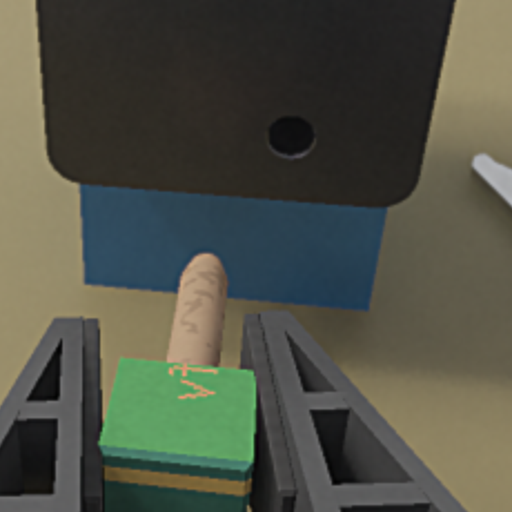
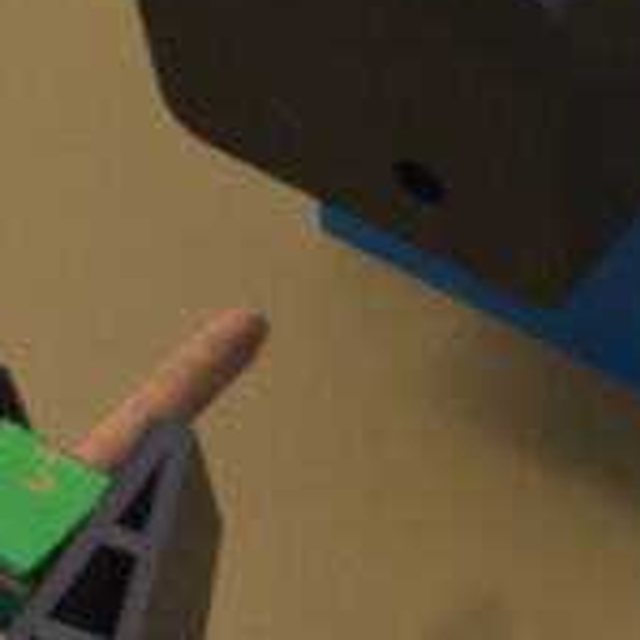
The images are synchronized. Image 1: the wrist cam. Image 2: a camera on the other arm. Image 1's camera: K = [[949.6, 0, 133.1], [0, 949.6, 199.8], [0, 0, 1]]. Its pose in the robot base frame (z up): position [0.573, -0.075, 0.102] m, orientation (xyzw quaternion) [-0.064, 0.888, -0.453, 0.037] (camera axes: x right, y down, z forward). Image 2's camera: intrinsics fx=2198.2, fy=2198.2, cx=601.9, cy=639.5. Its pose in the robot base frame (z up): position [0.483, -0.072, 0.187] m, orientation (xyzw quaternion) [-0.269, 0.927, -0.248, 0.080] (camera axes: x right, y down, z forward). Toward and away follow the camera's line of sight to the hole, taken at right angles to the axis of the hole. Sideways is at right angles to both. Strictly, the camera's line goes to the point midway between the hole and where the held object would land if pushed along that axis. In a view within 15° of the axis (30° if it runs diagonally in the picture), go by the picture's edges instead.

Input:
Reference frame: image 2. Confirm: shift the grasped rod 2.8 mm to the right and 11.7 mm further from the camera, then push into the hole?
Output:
Not yet. That move goes the wrong way. Swing the grasped rod's rear end 3 deg to the right and 6 deg further from the camera, pivoting on its leading end. Shift the grasped rod 2.8 mm to the right and 11.7 mm nearer to the camera. Then guide it straight in.
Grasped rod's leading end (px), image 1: (206, 266)
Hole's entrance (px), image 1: (291, 137)
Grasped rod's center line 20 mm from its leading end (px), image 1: (190, 382)
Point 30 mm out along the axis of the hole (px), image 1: (286, 308)
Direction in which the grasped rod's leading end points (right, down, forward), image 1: [0.14, -0.48, 0.87]
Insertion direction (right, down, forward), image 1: [0.15, -0.58, 0.80]
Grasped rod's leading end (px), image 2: (253, 320)
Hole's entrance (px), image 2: (418, 185)
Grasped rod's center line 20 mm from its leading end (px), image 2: (107, 462)
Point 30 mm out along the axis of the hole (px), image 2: (206, 423)
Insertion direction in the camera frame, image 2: [0.54, -0.73, 0.42]
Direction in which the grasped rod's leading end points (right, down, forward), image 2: [0.53, -0.67, 0.52]
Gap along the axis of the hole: 14.8 mm
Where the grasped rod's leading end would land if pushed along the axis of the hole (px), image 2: (351, 212)
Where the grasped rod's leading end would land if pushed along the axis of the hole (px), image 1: (216, 191)
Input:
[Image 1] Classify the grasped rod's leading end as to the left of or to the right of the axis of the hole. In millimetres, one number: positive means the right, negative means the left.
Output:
-8.4
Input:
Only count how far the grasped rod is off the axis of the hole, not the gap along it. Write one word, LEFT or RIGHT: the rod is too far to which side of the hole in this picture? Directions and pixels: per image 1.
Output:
LEFT
